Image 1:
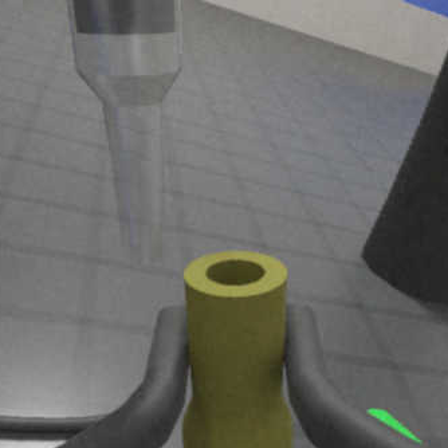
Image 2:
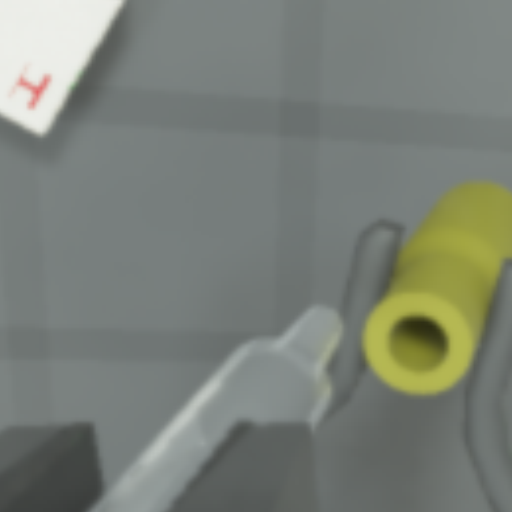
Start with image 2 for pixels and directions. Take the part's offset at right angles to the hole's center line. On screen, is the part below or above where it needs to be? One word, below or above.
above

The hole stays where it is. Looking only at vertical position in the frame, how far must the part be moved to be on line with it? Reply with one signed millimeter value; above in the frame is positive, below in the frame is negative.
-3 mm

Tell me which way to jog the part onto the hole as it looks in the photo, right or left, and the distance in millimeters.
Right, 10 millimeters

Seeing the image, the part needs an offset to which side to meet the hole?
The right
